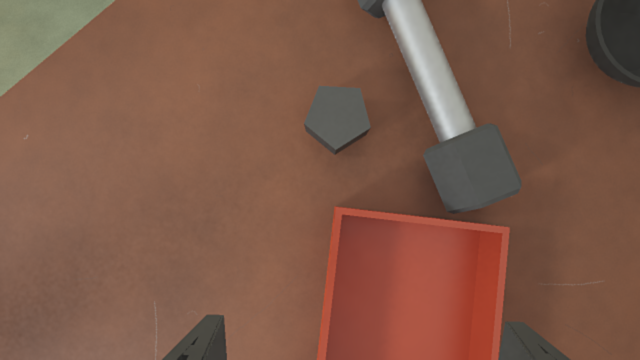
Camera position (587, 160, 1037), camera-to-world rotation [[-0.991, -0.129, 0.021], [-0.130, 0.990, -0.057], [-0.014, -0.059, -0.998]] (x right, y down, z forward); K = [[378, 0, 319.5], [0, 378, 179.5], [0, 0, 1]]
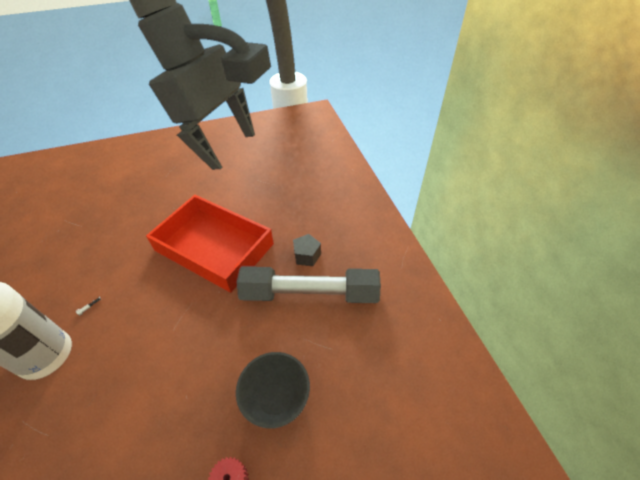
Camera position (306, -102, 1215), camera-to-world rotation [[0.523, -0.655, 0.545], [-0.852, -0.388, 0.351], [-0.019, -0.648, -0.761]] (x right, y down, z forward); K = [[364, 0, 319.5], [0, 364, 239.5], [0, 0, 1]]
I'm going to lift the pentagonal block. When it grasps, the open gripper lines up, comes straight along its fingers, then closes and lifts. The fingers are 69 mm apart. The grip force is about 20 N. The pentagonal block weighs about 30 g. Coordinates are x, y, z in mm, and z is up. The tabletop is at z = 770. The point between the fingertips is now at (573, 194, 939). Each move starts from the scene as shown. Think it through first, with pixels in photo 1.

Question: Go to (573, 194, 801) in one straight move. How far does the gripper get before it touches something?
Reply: Path of the gripper's tip: (362, 343) to (340, 260)
Height above the table: 169 mm to 31 mm
Nothing is in the way.
Answer: All the way

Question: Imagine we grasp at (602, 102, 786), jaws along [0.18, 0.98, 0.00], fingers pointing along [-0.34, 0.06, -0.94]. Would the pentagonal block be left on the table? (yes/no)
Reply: Open fingertips: (298, 161) and (329, 64)
Their height above the table: 16 mm
Way in: clear.
The fingers overlap it by 12 mm from their tips.
Width at the pads: 31 mm
Once gripped, the pads press on it about 20° from head-on.
Weight: about 30 g
Center of mass: (337, 119)
The pads can hold that.
Answer: no

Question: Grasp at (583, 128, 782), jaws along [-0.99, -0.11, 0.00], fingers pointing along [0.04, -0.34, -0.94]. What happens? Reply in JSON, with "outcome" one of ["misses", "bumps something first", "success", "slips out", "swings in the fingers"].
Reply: Open fingertips: (286, 155) and (388, 157)
Their height above the table: 12 mm
Way in: clear.
The fingers overlap it by 13 mm from their tips.
They meet a corner or a slope.
That's too steep for friction to hold.
Answer: {"outcome": "slips out"}

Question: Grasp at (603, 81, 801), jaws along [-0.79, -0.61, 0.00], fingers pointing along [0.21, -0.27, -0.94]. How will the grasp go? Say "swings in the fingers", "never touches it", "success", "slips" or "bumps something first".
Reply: Open fingertips: (268, 101) and (362, 47)
Their height above the table: 31 mm
Way in: clear.
Between the pads: nothing. They close 2 mm short of it.
Answer: never touches it

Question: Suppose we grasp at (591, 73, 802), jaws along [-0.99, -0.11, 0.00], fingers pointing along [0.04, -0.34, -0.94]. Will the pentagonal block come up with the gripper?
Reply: Open fingertips: (281, 63) and (390, 65)
Their height above the table: 32 mm
Way in: clear.
Between the pads: nothing. They close 6 mm to the side of it.
Answer: No

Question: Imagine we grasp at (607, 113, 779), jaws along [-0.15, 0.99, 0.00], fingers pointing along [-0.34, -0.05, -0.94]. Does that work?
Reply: Open fingertips: (304, 81) and (306, 180)
Their height above the table: 9 mm
Way in: clear.
The fingers overlap it by 17 mm from their tips.
They only catch its edge, so the first finger pushes it aside.
Answer: No.

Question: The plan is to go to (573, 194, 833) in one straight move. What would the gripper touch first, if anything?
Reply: Path of the gripper's tip: (362, 343) to (342, 269)
Height above the table: 169 mm to 63 mm
Nothing is in the way.
Answer: Nothing

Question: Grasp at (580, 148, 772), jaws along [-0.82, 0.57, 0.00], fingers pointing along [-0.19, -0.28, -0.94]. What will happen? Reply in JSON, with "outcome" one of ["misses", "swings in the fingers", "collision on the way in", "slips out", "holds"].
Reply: Open fingertips: (299, 153) and (373, 219)
Their height above the table: 2 mm
Way in: a finger hits the tray at (378, 217).
Answer: {"outcome": "collision on the way in"}
